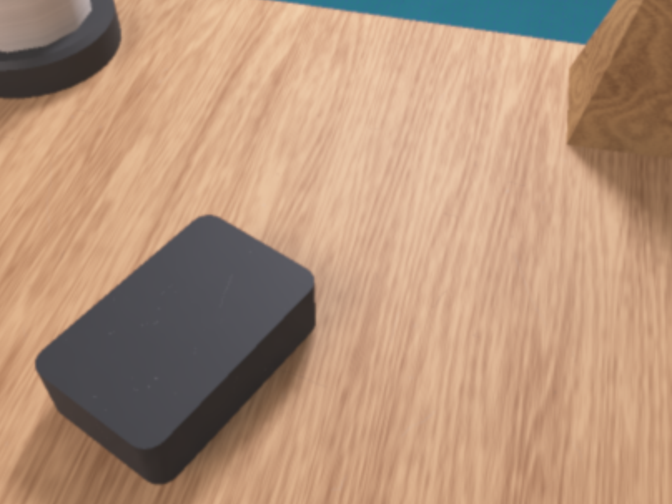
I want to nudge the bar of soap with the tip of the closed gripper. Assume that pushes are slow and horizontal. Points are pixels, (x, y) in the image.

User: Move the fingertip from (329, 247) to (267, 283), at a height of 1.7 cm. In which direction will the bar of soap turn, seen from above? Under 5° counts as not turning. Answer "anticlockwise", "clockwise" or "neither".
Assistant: neither

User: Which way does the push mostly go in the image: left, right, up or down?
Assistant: left
